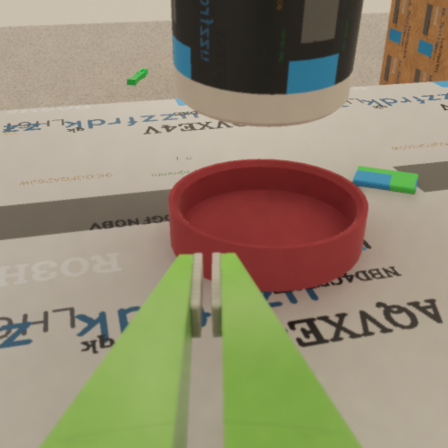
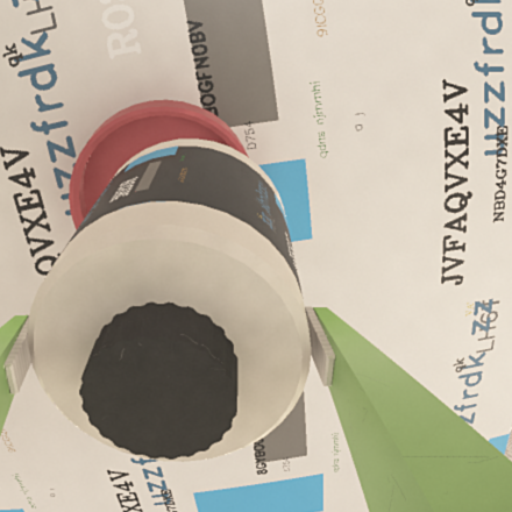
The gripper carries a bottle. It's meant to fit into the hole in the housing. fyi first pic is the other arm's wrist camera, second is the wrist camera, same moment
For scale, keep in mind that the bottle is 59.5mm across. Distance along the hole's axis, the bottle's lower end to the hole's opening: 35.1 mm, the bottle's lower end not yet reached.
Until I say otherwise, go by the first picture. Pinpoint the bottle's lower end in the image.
(261, 92)
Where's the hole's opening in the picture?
(267, 197)
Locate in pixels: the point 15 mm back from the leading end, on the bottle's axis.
(263, 47)
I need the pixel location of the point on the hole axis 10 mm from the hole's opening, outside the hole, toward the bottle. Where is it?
(268, 171)
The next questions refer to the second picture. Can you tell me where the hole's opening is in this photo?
(163, 200)
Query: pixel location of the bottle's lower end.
(191, 228)
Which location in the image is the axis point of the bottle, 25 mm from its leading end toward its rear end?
(185, 262)
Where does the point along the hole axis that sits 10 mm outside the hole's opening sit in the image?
(162, 209)
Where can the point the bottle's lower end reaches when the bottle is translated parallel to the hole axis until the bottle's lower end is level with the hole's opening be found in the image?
(189, 194)
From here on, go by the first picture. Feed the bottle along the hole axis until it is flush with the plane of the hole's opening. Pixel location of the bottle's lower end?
(257, 185)
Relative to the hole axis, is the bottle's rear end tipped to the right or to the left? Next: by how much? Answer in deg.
0.9 degrees right
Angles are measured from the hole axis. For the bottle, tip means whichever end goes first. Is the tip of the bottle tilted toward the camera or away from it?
away
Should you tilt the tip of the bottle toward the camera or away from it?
toward
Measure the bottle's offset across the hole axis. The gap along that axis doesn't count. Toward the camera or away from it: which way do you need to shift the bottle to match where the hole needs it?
Toward
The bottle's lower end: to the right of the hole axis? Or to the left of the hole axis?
Left
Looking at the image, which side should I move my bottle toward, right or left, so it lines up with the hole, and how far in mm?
Right, 4.0 mm
